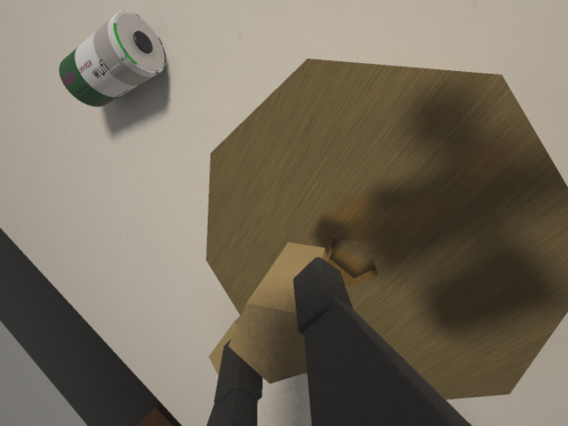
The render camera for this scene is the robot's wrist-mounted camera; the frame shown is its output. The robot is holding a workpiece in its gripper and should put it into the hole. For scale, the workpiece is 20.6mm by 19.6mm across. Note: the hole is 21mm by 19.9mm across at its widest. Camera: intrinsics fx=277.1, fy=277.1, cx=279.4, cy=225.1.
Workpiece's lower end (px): (303, 268)
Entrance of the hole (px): (349, 262)
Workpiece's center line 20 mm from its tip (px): (292, 297)
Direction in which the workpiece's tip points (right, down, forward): [0.25, -0.26, 0.93]
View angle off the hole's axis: 28°
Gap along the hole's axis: 16 mm
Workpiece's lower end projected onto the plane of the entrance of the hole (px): (319, 251)
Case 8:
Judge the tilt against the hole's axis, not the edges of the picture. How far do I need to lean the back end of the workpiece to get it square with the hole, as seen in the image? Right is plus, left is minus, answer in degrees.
-13°
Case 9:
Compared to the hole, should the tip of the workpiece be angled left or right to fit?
Right.
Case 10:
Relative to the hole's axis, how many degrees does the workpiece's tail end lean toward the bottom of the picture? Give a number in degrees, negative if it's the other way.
-3
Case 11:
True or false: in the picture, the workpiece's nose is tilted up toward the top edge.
False
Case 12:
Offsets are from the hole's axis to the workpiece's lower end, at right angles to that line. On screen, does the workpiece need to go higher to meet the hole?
No
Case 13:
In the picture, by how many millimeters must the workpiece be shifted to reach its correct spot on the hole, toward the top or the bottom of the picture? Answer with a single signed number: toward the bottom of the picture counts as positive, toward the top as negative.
+2 mm
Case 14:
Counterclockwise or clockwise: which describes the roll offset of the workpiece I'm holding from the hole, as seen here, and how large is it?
Clockwise, 7°.
